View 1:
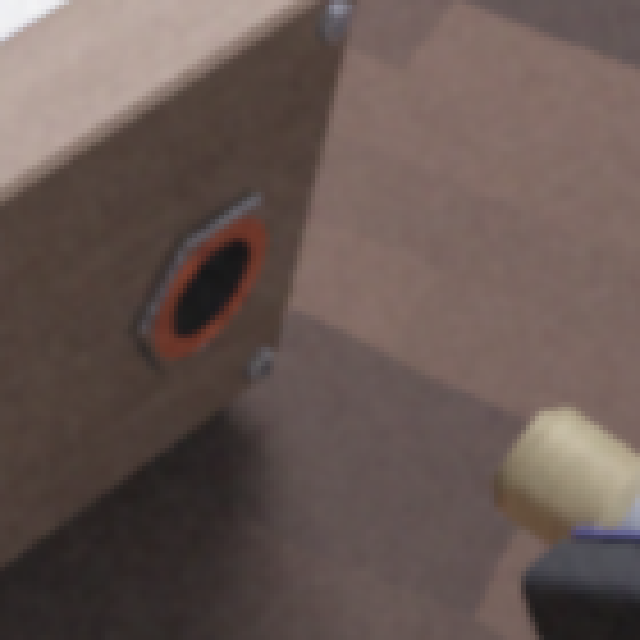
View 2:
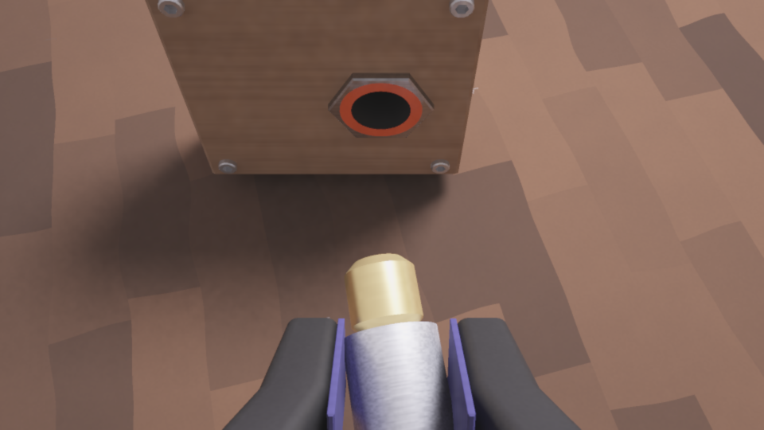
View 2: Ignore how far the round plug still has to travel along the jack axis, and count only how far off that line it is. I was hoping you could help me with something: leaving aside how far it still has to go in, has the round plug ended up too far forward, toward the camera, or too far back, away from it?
forward
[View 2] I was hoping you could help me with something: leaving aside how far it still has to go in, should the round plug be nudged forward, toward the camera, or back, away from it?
back
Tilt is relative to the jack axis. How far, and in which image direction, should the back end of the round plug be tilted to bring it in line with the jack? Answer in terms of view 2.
9.4° to the left
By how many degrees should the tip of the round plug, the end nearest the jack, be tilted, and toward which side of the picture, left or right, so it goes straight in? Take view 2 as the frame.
9.4° to the right
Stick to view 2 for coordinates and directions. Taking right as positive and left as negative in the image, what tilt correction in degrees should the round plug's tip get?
9.4°
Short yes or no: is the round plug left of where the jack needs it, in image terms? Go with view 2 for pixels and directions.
Yes
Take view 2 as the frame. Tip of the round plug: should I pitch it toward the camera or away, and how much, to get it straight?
Away, 10.1°
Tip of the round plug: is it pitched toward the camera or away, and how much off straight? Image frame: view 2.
Toward, 10.1°
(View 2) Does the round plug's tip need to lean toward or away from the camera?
It needs to lean away from the camera.
